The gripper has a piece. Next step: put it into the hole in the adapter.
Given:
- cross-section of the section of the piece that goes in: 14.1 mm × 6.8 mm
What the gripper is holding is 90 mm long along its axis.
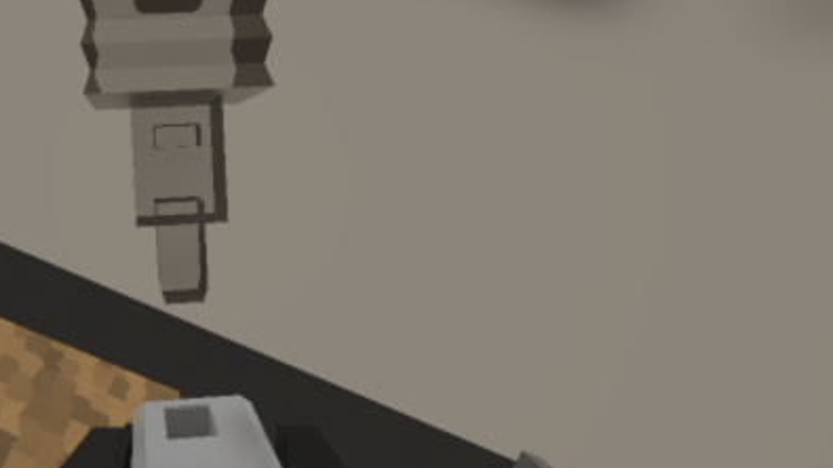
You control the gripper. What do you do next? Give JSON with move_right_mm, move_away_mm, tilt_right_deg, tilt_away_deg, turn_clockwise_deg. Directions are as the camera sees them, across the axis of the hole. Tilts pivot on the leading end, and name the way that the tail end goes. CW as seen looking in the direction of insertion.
{"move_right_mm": 0.1, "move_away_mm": 0.0, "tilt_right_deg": 0, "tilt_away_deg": 0, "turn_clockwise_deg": 0}

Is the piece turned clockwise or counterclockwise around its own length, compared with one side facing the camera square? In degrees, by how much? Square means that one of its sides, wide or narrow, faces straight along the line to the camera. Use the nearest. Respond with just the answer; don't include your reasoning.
Counterclockwise, 3°

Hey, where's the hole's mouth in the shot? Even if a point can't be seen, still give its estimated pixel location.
(189, 420)

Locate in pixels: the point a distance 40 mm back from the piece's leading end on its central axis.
(169, 34)

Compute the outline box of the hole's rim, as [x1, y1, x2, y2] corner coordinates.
[163, 403, 217, 438]

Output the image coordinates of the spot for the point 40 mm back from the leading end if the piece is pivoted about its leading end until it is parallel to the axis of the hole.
(169, 34)

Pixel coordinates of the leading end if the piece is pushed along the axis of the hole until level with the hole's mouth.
(188, 420)
